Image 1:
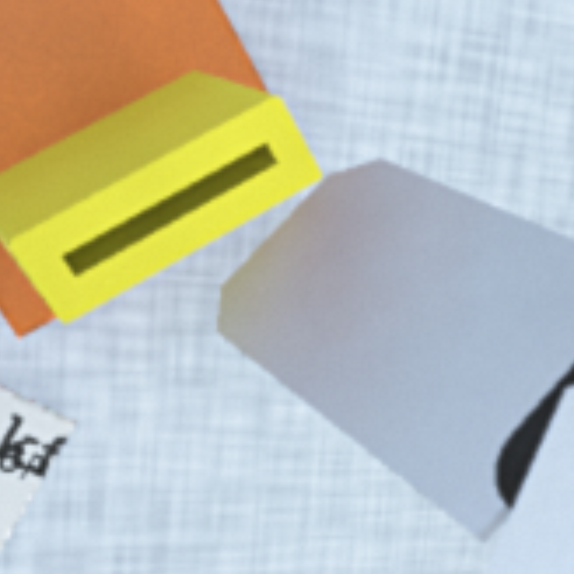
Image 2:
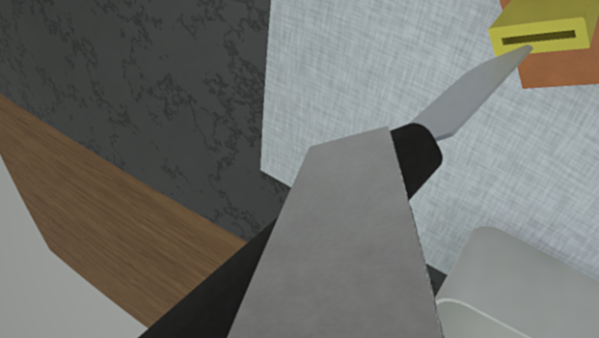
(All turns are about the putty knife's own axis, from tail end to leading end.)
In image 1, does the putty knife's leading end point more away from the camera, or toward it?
away

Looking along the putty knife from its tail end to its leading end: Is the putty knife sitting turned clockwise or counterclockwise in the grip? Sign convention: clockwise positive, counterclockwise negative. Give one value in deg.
-20.3
